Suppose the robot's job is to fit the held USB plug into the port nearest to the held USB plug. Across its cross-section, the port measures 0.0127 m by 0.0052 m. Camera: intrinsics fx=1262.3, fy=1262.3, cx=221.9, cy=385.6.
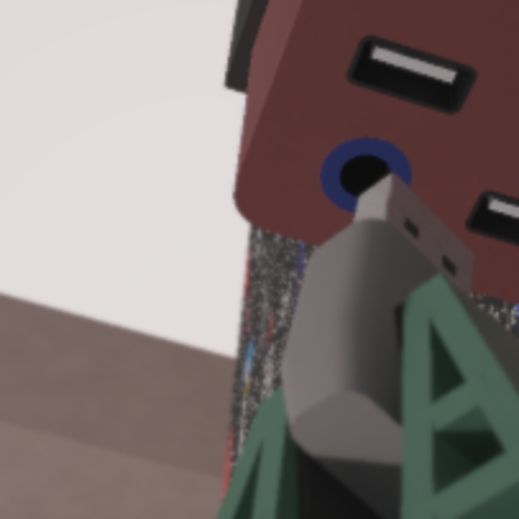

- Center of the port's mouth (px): (411, 75)
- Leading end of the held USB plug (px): (417, 225)
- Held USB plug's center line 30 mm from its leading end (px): (382, 436)
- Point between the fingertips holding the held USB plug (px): (385, 370)
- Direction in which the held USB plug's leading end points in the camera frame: [0.20, -0.65, 0.74]
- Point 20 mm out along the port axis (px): (416, 175)
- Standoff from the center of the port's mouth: 28 mm
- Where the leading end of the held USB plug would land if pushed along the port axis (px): (409, 75)
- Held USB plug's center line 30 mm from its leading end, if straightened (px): (428, 451)
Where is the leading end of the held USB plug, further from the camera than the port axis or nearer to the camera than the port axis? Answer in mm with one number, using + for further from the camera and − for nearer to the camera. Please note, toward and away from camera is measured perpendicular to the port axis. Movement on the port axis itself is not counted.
0
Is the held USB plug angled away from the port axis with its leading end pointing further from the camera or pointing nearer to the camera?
Further
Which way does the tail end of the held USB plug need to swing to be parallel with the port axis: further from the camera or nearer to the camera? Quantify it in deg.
Further, 3°
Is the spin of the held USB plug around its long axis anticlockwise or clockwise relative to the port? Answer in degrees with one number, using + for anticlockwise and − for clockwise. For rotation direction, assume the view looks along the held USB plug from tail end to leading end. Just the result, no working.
-27
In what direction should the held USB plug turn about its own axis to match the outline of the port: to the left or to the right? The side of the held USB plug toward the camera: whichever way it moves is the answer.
Left
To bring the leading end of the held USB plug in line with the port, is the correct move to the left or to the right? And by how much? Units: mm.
0 mm
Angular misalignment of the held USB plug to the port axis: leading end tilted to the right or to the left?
Right
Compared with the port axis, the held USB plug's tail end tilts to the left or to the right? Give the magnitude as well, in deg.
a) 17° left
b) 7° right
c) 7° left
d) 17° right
c
